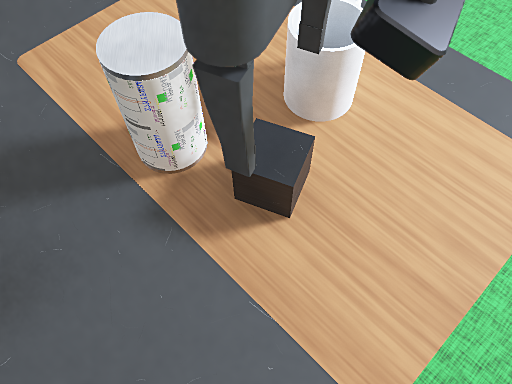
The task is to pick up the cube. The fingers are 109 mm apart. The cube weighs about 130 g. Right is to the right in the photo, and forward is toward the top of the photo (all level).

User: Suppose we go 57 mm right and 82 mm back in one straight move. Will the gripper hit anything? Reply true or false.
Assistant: false
